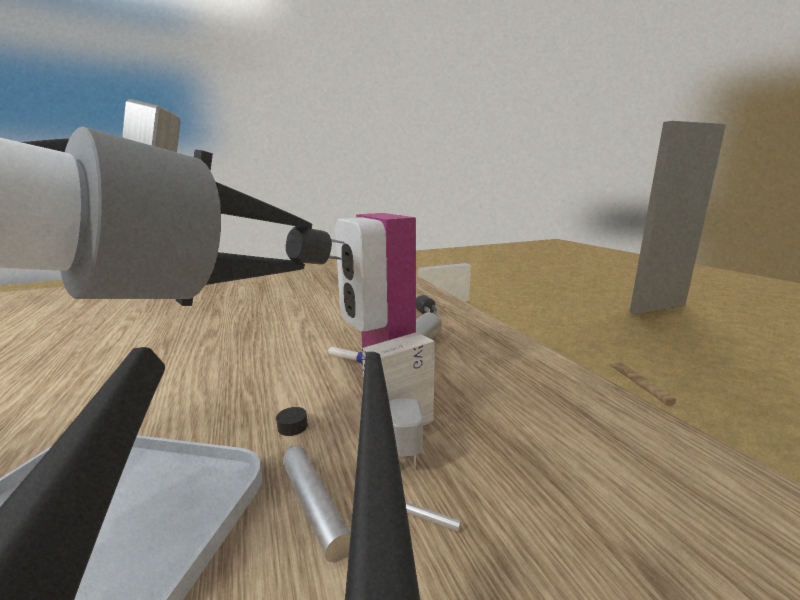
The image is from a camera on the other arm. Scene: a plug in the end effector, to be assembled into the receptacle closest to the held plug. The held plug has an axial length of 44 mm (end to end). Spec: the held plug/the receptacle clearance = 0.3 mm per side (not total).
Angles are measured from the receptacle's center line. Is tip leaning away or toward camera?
away

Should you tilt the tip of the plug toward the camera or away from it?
toward

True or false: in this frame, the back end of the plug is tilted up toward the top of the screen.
True

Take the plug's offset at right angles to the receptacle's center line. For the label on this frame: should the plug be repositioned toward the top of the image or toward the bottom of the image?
Bottom
